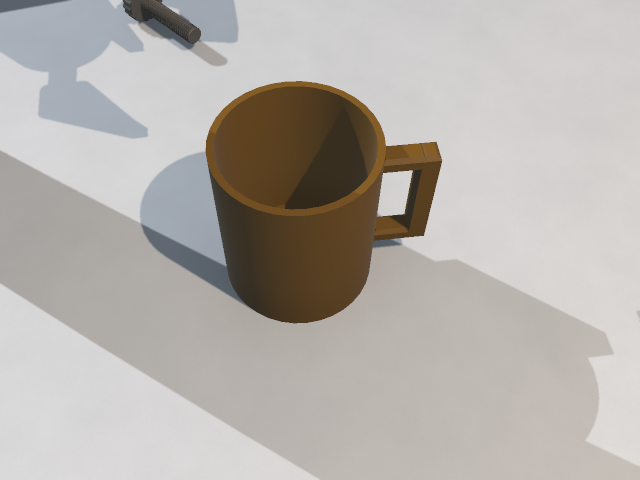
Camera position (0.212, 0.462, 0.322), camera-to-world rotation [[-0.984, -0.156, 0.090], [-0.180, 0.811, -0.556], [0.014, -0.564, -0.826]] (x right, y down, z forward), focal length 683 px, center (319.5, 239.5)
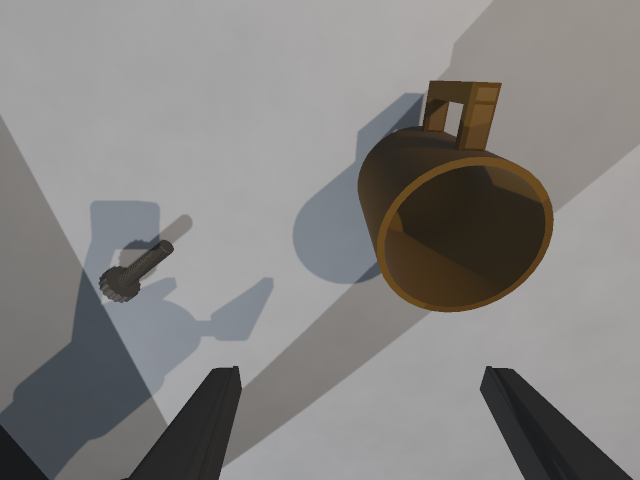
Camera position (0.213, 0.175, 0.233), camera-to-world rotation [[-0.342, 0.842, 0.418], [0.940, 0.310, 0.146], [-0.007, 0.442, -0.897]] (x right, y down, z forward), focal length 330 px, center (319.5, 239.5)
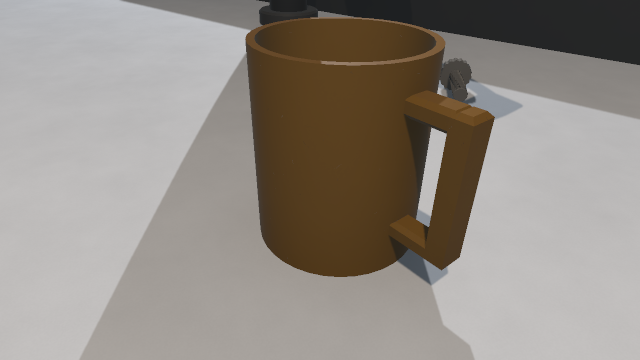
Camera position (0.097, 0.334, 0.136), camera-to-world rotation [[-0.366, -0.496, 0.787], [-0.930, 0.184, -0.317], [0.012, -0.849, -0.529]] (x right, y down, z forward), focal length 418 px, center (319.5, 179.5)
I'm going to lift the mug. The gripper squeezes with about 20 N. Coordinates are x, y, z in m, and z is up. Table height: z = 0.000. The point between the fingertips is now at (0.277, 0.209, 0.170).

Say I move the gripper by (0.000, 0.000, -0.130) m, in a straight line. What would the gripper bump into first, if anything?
Nothing

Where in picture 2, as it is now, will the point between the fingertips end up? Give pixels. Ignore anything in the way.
(339, 205)

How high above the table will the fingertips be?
0.040 m
